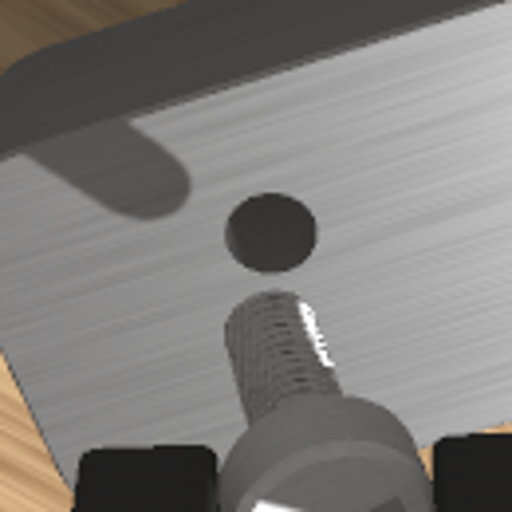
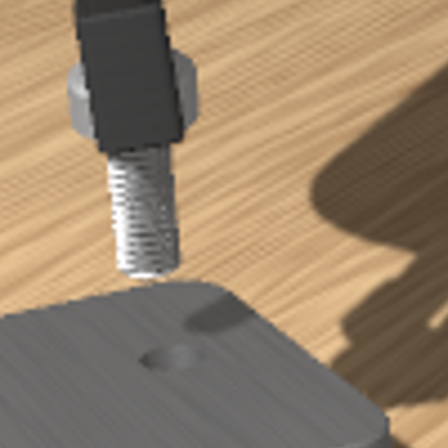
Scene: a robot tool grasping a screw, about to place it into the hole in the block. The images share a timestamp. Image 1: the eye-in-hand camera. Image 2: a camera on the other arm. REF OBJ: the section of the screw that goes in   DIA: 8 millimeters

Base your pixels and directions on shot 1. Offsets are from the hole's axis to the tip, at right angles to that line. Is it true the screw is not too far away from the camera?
No
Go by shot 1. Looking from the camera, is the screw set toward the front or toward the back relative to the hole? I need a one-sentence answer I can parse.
It is set toward the back.
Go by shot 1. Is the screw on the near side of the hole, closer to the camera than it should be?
No
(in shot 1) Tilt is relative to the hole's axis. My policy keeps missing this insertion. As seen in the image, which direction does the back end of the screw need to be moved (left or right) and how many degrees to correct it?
Left, 11 degrees
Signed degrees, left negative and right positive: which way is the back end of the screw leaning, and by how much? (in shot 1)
+11°
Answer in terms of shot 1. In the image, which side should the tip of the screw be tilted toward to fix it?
Right
